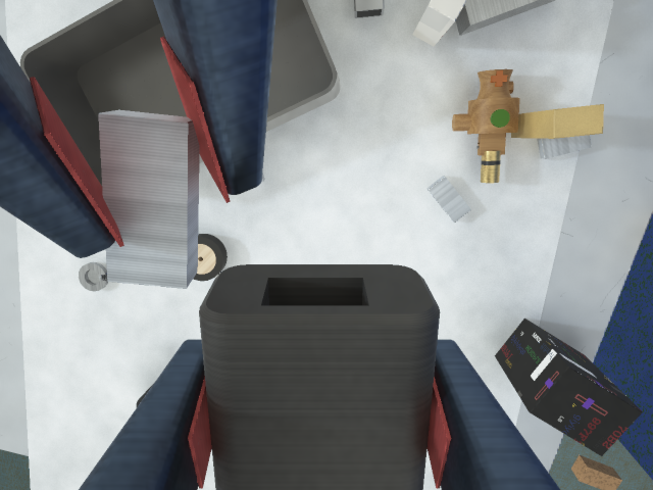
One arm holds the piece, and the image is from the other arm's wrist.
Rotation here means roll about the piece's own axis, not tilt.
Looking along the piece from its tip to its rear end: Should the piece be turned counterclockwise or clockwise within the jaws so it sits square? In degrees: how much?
Clockwise, 23.7°
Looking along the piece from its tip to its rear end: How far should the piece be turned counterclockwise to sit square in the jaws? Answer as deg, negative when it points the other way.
-23.7
